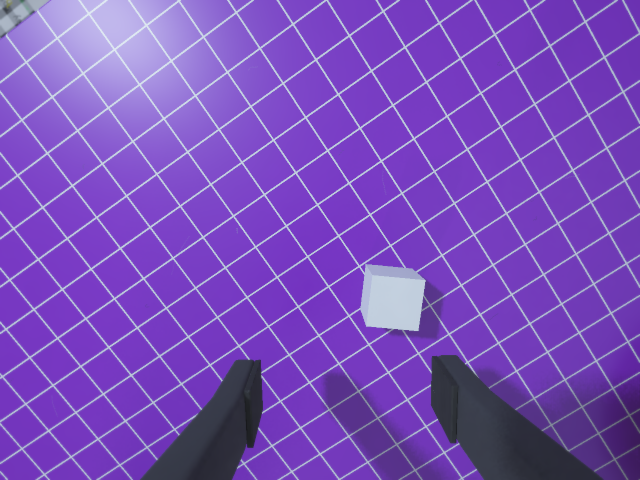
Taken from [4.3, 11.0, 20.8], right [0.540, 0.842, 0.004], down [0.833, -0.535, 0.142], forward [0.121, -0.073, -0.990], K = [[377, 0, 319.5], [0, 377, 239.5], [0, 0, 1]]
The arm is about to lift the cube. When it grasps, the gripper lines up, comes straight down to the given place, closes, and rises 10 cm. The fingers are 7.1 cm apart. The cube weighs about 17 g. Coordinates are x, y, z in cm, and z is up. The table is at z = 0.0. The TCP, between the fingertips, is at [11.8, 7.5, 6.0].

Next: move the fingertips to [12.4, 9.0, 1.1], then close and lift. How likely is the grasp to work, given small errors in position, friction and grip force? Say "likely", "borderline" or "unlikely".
borderline

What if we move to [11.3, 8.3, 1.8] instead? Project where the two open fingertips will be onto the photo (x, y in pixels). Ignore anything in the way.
[281, 328] and [415, 325]

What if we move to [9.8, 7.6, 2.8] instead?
[250, 318] and [392, 315]
